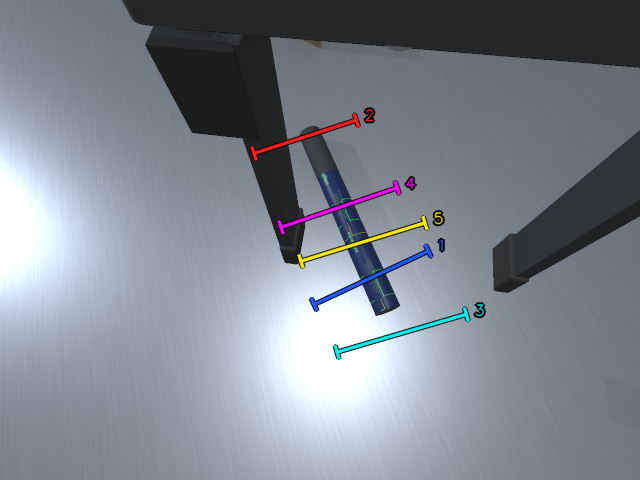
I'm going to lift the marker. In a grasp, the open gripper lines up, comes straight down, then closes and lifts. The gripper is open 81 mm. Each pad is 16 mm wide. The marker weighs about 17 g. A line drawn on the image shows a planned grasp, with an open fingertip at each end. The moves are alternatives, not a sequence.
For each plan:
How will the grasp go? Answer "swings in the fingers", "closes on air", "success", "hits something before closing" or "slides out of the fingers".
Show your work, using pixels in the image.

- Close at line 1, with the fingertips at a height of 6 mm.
Open fingertips: (314, 304) and (428, 251)
Way in: clear.
The fingers overlap it by 10 mm from their tips.
Width at the pads: 17 mm
Once gripped, the pads press on it head-on.
Weight: about 17 g
Center of mass: (344, 212), 47 mm horizontally from the middle of where it's gripped
The pads can hold that.
Answer: success

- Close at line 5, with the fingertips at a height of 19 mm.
Open fingertips: (300, 261) and (424, 222)
Way in: clear.
Between the pads: nothing. They close 3 mm short of it.
Answer: closes on air
